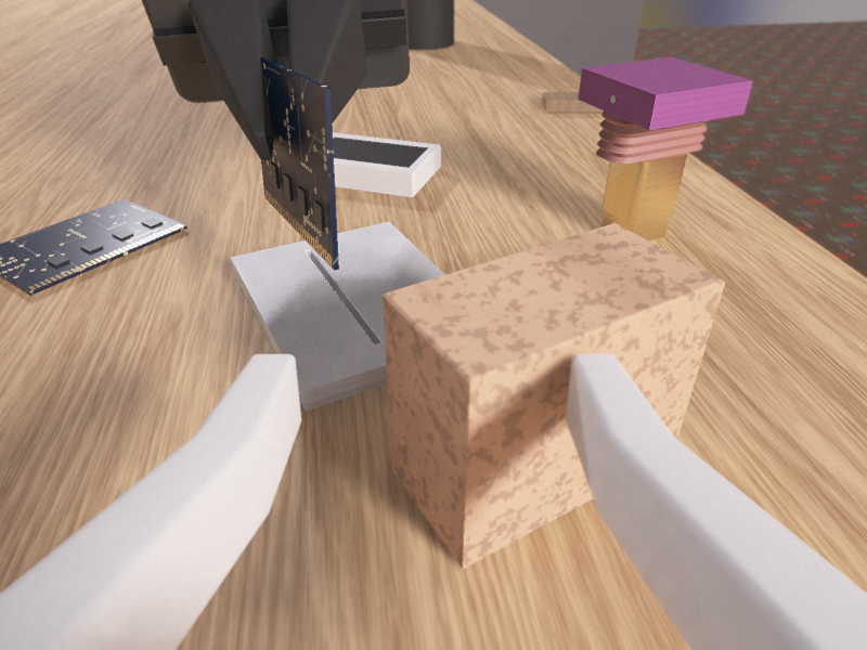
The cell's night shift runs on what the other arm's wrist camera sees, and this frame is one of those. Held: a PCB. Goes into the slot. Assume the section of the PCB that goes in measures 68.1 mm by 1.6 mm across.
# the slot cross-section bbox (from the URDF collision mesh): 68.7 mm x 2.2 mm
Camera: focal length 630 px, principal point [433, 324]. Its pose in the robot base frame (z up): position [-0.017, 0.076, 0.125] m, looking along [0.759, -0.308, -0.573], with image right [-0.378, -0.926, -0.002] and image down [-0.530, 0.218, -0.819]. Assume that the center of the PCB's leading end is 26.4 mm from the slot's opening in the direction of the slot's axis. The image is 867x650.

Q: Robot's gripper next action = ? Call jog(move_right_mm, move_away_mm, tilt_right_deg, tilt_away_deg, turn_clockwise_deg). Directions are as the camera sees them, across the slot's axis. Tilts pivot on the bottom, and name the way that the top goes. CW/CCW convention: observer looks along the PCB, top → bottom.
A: jog(11.3, 2.8, -3, -5, 1)
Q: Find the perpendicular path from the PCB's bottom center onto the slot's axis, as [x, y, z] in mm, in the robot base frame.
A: [0.7, -11.6, 0.0]
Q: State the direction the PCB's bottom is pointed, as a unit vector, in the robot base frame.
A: [-0.07, 0.07, -1.00]
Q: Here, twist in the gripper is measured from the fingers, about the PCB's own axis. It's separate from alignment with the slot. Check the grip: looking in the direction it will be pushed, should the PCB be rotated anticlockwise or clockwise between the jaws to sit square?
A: It should be rotated clockwise between the jaws.
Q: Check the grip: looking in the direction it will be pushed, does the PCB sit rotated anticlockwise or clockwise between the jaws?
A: It sits rotated anticlockwise between the jaws.
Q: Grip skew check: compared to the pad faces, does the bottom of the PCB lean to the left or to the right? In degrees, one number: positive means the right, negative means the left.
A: -6
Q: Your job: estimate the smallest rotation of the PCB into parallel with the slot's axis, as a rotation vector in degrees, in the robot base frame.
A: [-4, -4, 0]
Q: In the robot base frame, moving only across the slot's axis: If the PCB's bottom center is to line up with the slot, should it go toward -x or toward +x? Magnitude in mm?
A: 1 mm +x
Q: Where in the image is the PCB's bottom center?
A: [297, 229]
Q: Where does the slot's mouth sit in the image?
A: [339, 291]
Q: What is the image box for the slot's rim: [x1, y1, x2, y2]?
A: [305, 250, 380, 342]
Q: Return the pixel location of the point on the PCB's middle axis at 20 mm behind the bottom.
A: [292, 168]
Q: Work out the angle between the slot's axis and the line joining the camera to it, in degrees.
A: 59
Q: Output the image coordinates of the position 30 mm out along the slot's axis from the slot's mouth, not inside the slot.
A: [330, 212]
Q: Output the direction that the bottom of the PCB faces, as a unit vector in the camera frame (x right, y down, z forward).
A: [-0.03, 0.87, 0.50]
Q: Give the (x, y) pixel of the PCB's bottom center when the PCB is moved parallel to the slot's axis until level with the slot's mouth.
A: [307, 298]
